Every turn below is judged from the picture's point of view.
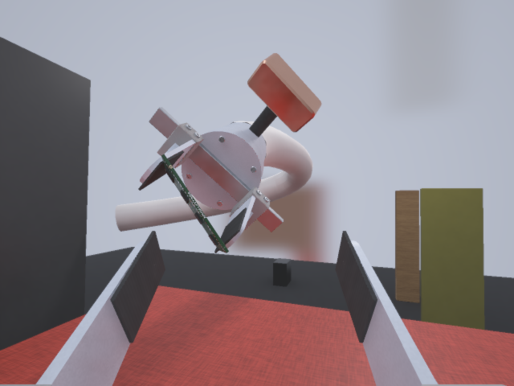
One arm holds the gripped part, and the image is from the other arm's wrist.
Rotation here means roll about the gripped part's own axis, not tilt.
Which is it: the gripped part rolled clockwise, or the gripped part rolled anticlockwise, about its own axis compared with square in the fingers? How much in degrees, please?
clockwise, 16 deg
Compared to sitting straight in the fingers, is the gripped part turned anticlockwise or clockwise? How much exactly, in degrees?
clockwise, 16 deg
